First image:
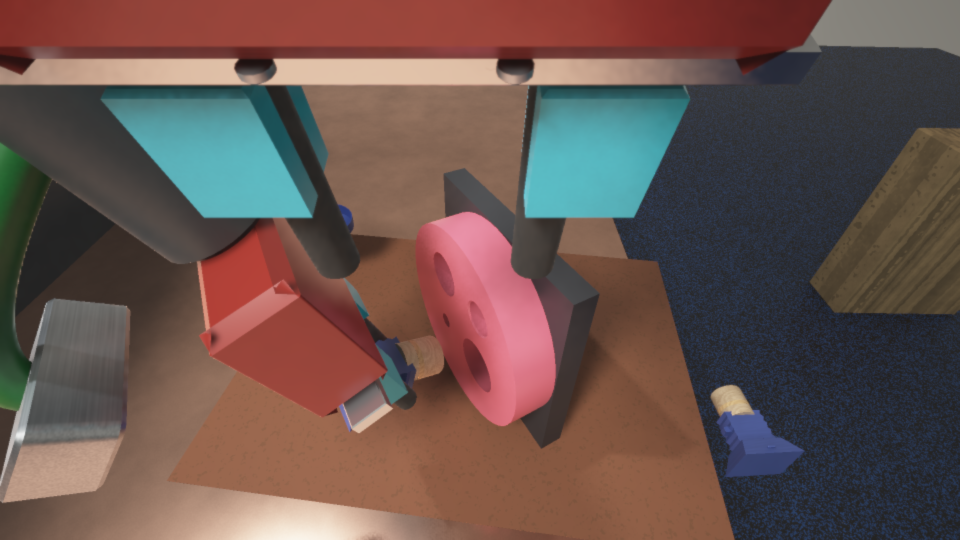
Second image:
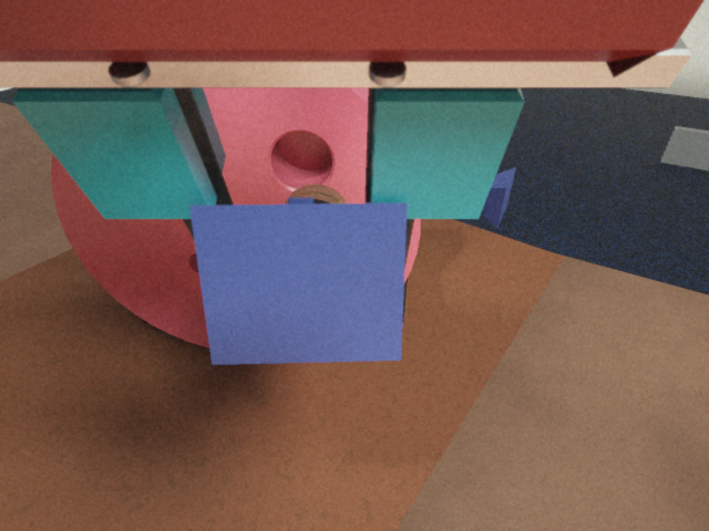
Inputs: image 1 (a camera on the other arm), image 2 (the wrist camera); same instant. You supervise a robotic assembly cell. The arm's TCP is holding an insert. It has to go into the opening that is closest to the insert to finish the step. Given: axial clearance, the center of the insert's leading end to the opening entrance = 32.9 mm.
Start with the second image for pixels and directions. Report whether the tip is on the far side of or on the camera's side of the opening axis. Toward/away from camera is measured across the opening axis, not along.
far side

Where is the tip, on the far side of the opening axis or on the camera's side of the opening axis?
far side

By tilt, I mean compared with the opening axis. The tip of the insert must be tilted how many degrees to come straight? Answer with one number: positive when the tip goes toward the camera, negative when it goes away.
+16°

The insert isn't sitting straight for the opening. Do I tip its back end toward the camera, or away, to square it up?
Away
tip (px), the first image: (434, 354)
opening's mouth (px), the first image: (477, 319)
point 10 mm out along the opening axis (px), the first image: (462, 325)
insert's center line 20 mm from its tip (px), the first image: (403, 362)
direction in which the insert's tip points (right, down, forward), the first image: [0.81, -0.12, 0.57]
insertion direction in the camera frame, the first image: [0.87, -0.32, 0.38]
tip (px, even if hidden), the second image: (316, 218)
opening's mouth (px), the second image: (301, 162)
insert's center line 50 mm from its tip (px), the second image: (305, 277)
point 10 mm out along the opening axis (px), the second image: (298, 174)
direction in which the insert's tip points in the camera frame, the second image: [-0.03, -0.36, 0.93]
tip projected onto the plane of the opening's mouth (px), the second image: (322, 174)
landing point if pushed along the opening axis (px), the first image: (483, 333)
